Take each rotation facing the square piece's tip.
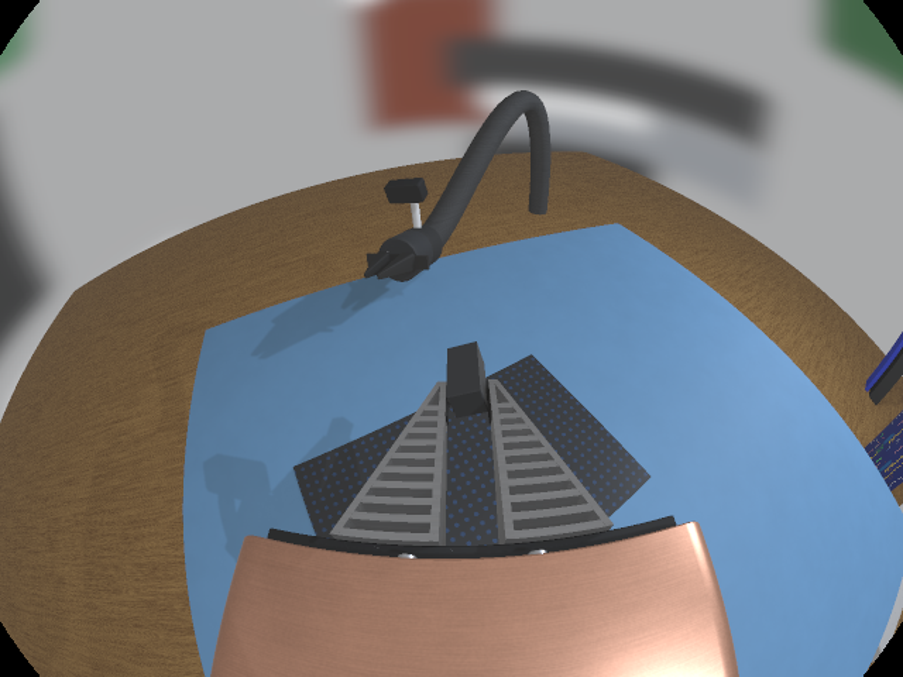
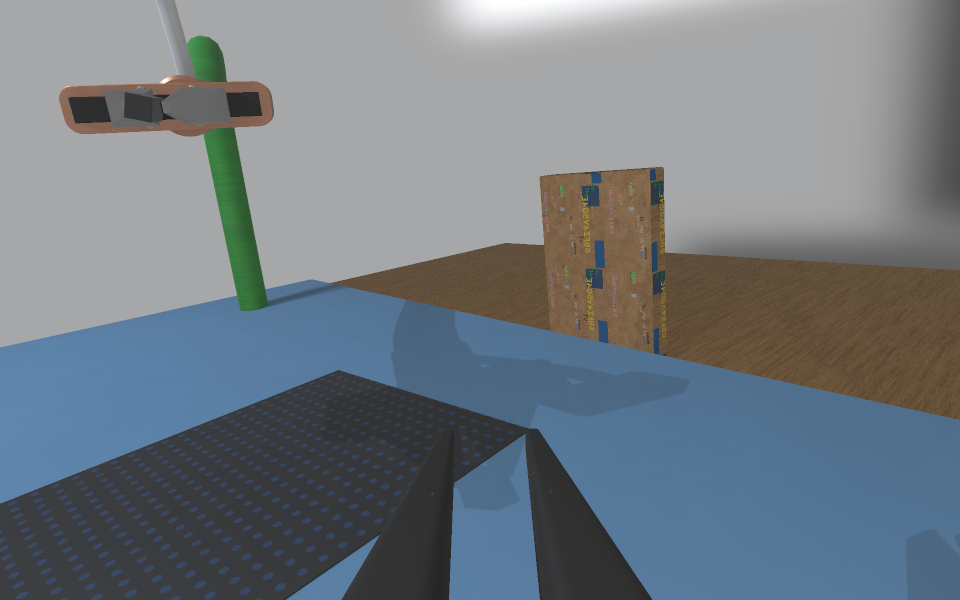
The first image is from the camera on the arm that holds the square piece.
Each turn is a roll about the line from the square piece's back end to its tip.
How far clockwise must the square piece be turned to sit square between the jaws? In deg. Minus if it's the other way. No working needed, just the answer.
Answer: -15
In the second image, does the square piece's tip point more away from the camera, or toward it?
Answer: Toward
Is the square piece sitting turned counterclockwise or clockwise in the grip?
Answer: Clockwise
